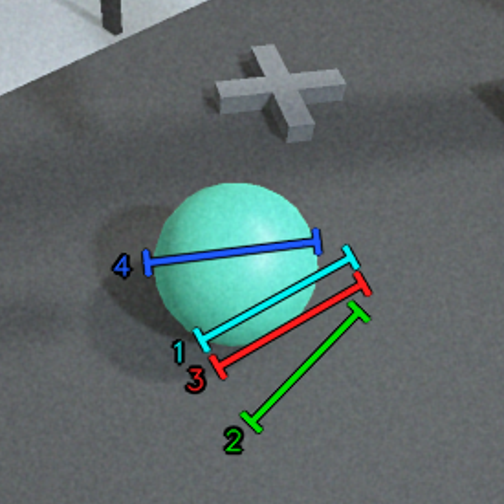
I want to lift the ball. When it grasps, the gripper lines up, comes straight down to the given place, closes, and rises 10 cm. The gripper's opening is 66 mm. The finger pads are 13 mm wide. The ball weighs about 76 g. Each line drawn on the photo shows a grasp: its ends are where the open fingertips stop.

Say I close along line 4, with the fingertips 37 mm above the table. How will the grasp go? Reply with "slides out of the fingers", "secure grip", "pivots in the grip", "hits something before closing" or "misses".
secure grip
